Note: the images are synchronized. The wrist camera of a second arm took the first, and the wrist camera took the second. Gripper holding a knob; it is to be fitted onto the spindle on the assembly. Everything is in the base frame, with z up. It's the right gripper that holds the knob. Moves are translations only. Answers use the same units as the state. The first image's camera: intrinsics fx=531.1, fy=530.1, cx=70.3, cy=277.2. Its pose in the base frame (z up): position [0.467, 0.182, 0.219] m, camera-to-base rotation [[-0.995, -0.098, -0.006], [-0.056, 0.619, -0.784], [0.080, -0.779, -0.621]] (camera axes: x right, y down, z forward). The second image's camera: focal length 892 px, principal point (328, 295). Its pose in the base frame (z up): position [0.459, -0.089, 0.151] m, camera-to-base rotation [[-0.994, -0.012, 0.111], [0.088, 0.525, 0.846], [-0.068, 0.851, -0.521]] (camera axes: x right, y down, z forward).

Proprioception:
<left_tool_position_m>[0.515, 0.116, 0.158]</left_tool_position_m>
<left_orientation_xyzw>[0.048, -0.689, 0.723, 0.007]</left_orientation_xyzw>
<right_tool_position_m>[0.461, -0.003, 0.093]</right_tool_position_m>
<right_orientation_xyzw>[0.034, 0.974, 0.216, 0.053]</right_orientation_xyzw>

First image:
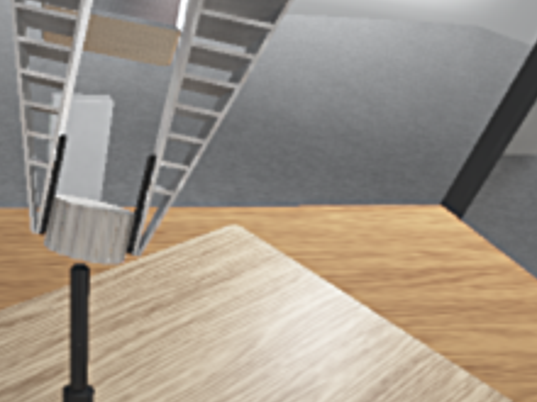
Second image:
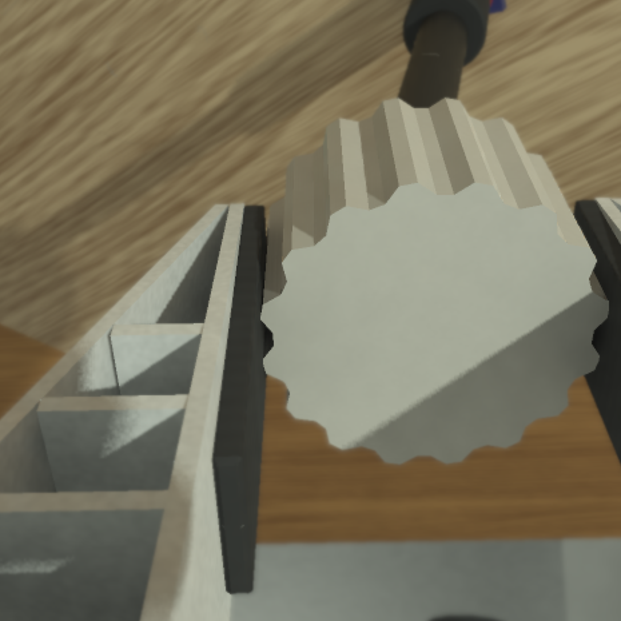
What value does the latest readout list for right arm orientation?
[0.034, 0.974, 0.216, 0.053]
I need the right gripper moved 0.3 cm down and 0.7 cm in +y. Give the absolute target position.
[0.461, 0.004, 0.090]
